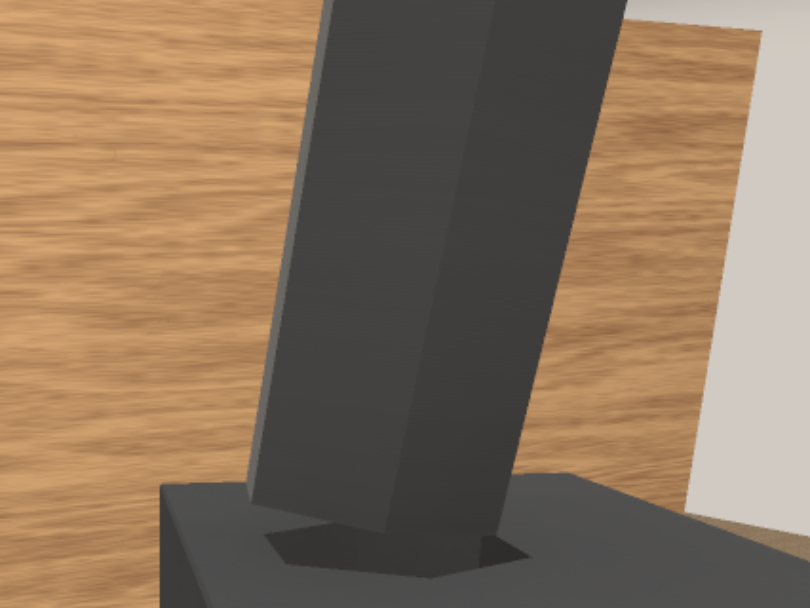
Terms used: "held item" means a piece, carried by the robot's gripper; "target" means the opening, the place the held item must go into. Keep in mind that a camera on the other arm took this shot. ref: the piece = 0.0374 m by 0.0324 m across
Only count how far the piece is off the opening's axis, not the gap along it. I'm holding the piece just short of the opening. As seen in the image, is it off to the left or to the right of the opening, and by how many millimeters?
To the left, 4.0 mm

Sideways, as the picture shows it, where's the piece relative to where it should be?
Too far left

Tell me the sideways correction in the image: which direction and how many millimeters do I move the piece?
Right, 4.0 mm

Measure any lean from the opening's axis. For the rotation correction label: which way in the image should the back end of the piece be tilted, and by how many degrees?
Left, 8°

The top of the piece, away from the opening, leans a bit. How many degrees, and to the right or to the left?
8° to the right

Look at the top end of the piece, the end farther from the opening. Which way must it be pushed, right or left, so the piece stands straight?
Left
